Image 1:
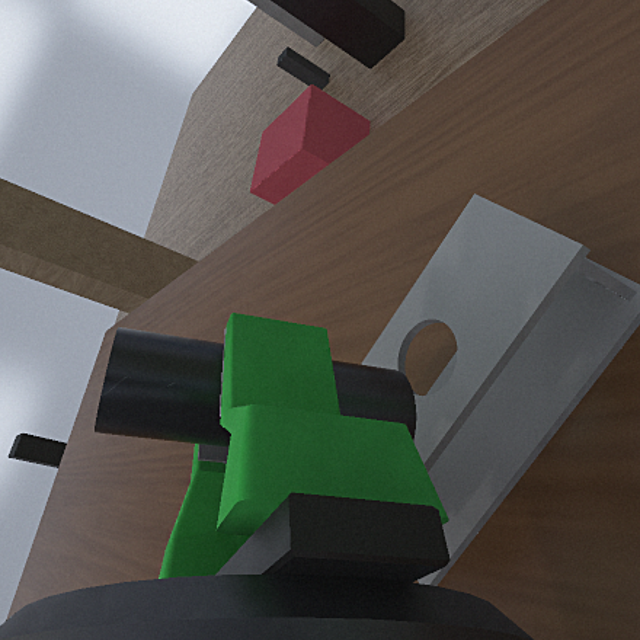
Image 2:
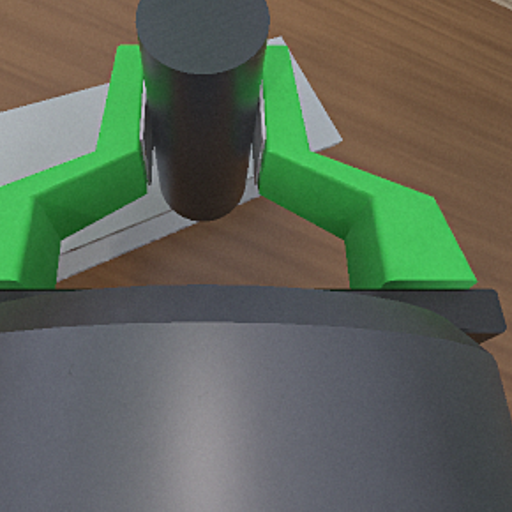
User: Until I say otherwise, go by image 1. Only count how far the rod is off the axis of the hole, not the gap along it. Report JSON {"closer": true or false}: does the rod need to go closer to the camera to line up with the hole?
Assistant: {"closer": false}

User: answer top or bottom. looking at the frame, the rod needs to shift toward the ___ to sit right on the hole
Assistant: top

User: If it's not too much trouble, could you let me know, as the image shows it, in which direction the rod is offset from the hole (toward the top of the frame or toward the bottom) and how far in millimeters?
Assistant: Toward the bottom of the frame, 17 mm

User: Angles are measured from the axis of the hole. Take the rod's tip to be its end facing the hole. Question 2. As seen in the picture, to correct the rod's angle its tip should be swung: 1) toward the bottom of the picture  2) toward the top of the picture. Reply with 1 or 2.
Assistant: 1

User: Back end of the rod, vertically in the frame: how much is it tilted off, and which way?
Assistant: 11.1°, down

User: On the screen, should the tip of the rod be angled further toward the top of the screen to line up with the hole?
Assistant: No

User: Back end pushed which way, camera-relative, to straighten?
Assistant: Toward the camera.
